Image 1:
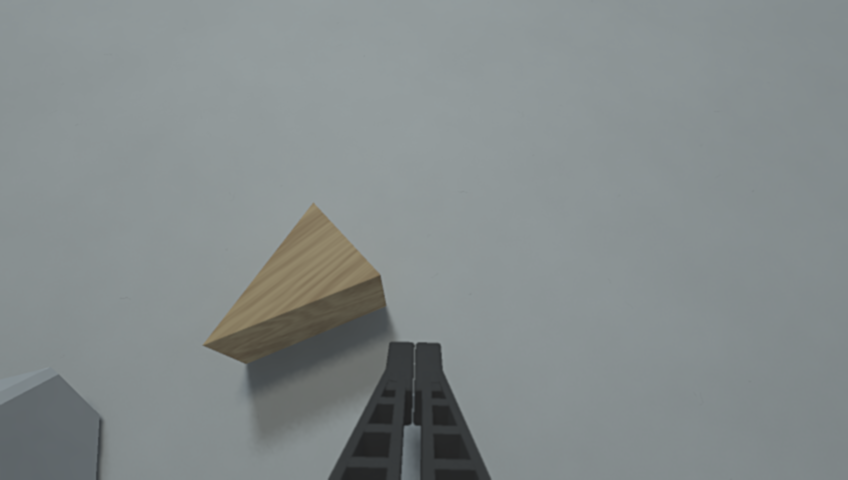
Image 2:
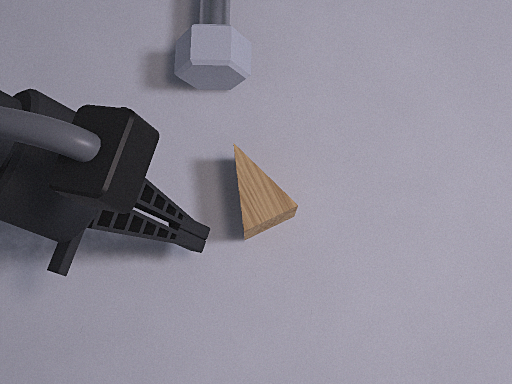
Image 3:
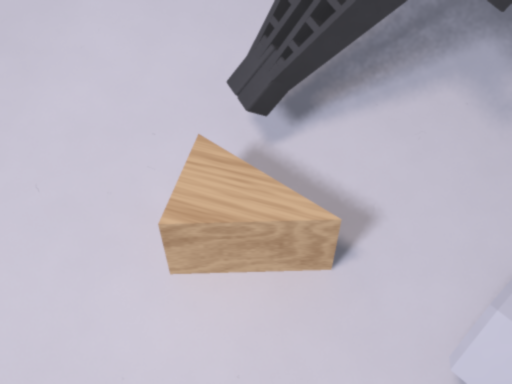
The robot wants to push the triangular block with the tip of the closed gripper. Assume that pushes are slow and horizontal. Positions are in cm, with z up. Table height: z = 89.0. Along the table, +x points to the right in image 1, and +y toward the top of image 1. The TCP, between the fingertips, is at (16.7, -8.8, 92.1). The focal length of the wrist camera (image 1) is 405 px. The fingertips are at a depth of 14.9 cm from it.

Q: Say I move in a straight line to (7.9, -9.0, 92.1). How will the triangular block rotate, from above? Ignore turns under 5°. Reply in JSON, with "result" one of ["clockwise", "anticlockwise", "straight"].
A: {"result": "straight"}
